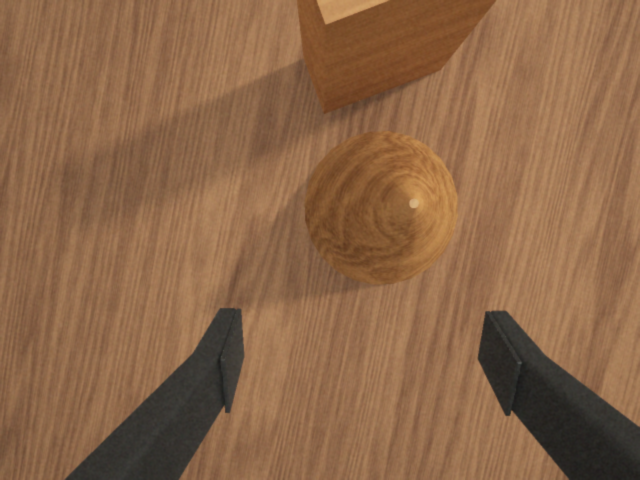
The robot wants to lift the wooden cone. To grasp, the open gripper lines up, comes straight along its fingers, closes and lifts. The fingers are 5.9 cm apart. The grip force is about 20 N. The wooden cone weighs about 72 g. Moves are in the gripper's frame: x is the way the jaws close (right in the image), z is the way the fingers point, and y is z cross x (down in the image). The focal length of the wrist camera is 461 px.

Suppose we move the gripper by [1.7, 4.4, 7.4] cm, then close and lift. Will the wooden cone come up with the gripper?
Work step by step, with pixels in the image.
Open fingertips: [316, 321] and [452, 322]
Their height above the table: 2.6 cm
Way in: clear.
Between the pads: nothing. They close 2.4 cm to the side of it.
Answer: No
